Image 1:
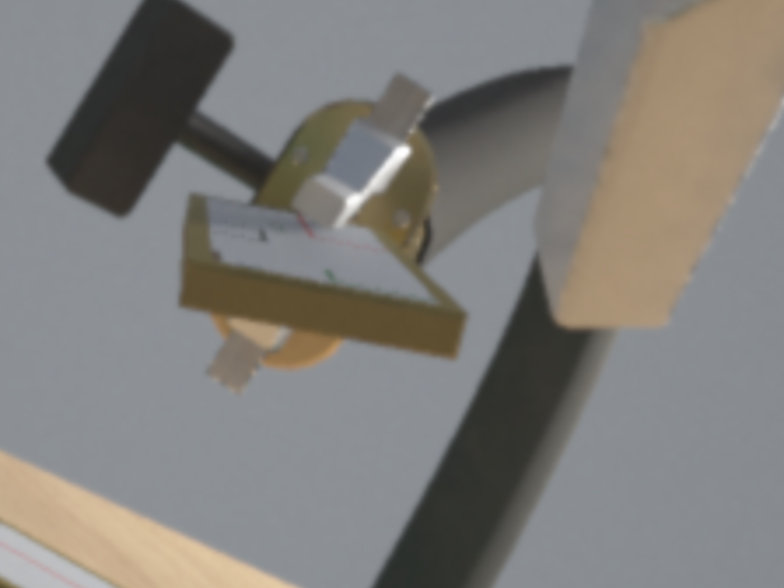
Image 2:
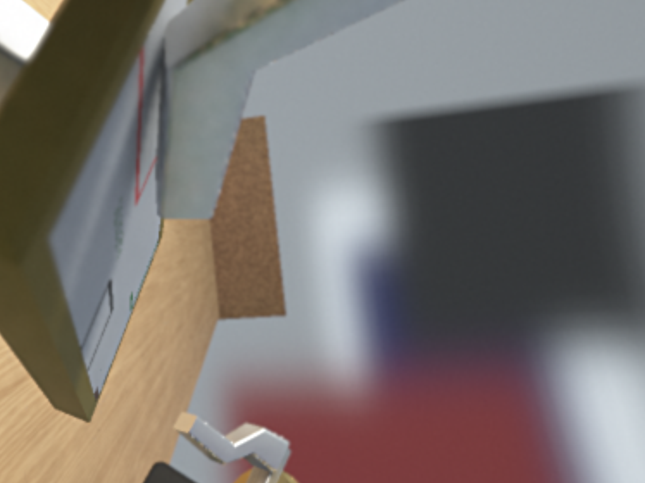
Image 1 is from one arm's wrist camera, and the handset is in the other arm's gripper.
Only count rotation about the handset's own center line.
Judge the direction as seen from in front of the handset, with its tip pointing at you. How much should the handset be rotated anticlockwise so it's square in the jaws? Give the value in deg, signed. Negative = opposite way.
-20
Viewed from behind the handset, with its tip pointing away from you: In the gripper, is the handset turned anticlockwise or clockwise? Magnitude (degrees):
clockwise, 20°
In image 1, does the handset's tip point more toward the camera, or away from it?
toward
